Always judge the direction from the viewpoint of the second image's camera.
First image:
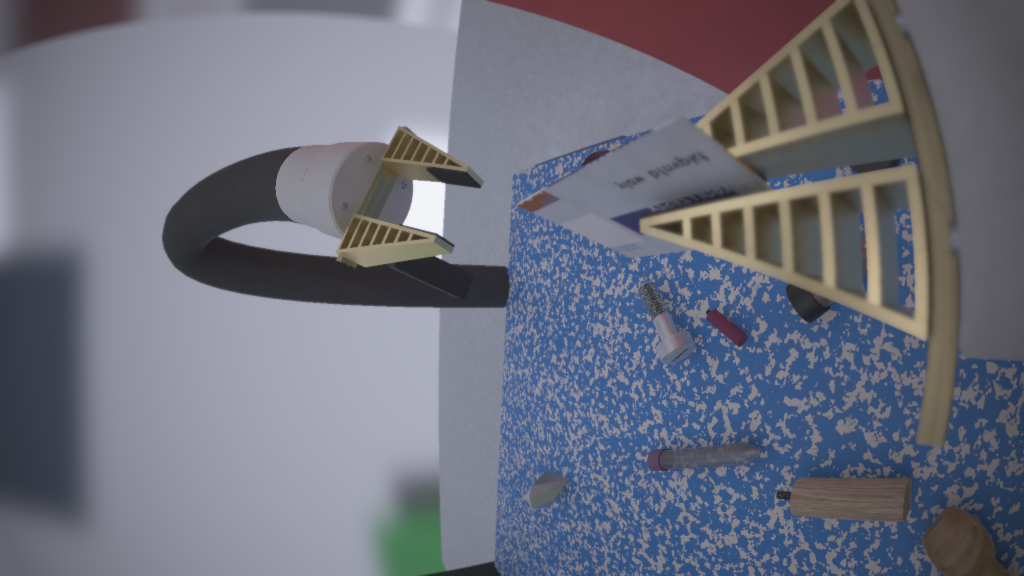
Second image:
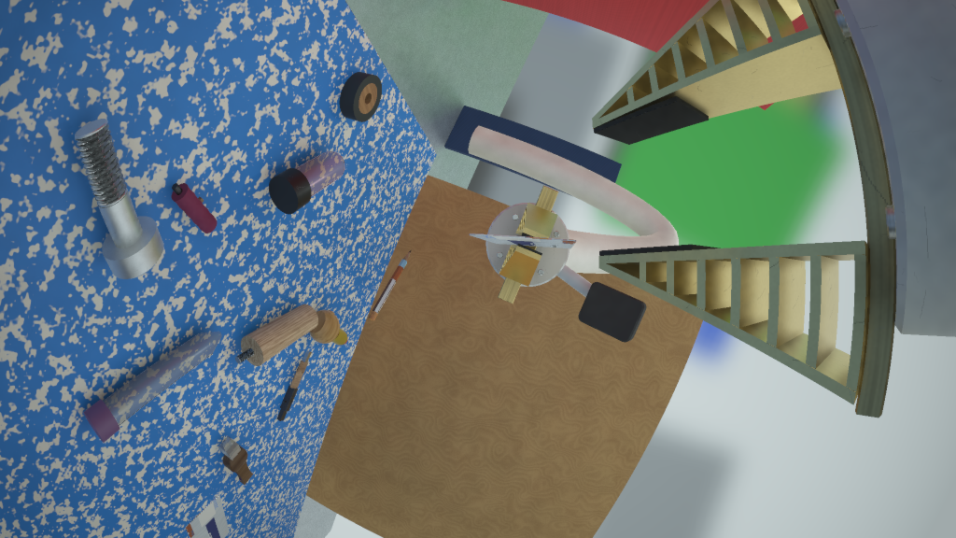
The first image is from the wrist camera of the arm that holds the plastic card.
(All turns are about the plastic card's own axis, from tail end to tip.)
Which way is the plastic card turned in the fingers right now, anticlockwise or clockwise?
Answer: anticlockwise

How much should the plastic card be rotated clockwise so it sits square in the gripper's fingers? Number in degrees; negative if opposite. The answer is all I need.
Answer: 19
